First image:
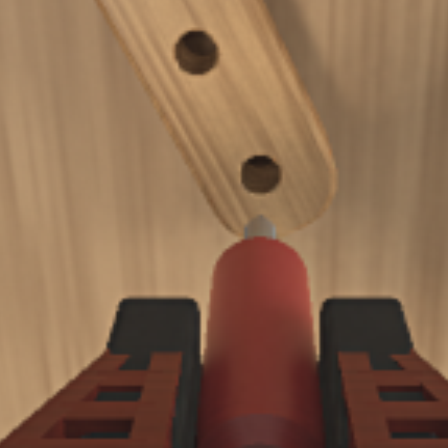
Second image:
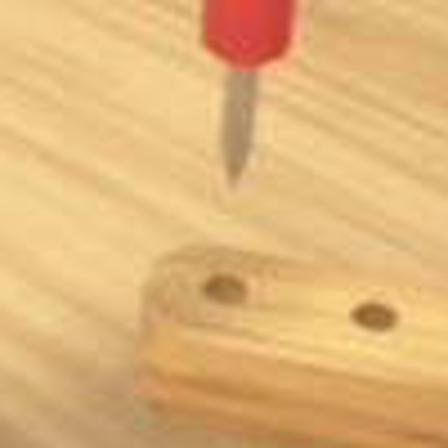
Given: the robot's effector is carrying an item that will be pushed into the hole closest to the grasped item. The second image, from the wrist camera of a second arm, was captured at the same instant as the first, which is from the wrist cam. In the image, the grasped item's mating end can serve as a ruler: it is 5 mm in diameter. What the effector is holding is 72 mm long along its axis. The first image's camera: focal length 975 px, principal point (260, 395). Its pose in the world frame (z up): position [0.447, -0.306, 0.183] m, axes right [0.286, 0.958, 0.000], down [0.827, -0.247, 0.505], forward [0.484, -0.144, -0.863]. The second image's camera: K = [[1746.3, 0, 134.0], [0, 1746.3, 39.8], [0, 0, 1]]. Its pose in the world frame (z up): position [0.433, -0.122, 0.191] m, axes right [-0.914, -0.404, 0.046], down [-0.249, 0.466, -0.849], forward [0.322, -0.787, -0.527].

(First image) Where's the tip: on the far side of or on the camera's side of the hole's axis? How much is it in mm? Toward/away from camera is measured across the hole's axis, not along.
1 mm to the far side
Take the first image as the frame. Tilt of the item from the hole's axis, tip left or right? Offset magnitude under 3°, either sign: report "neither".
neither
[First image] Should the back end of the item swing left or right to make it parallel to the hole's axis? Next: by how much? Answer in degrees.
0°
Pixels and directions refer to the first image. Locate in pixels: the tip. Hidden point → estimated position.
(260, 216)
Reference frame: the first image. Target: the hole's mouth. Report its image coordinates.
(260, 175)
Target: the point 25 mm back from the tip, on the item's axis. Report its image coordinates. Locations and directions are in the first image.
(260, 280)
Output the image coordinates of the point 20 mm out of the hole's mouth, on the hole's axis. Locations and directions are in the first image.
(260, 215)
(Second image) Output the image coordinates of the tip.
(232, 186)
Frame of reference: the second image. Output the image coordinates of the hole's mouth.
(226, 286)
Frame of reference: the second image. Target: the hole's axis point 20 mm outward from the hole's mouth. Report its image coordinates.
(236, 181)
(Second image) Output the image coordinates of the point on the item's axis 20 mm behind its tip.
(242, 73)
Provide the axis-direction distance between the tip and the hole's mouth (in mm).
19
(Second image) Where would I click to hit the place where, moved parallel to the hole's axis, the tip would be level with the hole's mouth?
(222, 284)
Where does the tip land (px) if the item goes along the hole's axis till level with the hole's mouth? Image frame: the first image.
(260, 179)
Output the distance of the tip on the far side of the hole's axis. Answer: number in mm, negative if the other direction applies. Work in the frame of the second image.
0
